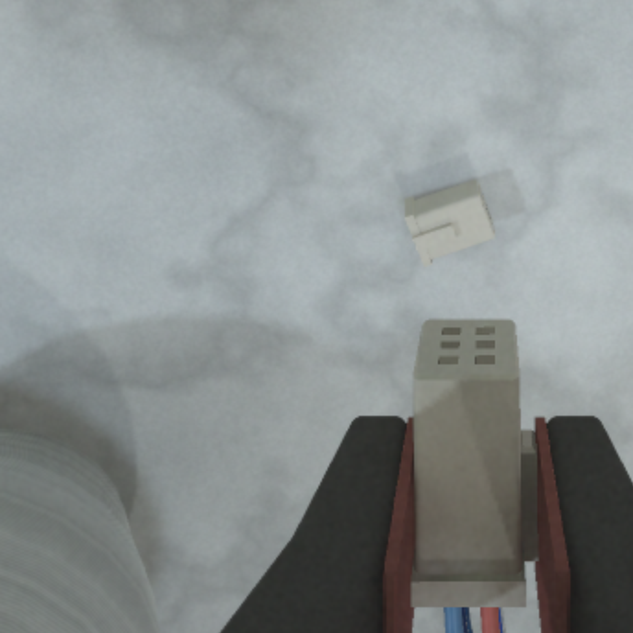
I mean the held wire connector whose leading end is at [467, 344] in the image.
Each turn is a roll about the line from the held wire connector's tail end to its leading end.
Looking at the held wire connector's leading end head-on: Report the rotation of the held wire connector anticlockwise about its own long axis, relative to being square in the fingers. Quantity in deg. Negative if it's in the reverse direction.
-1

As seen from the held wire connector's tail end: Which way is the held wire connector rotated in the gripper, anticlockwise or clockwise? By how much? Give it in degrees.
1° anticlockwise
